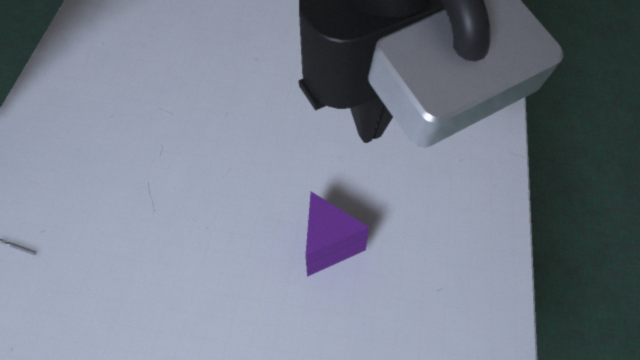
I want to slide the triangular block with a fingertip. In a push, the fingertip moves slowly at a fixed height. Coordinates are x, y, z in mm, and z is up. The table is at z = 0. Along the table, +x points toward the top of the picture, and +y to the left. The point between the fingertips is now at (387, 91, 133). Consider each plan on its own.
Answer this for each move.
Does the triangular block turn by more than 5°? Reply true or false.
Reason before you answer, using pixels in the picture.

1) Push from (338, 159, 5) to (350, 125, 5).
Center of mass: (328, 235)
Path: (281, 273) to (321, 260)
Looking along the push, its line passes 12 mm right of the center of mass.
Pushing on the right turns it counterclockwise.
Answer: true

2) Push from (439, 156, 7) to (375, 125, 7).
Center of mass: (328, 235)
Path: (288, 170) to (321, 233)
Looking along the push, its line passes 1 mm right of the center of mass.
That leaves almost no lever to turn it.
Answer: false
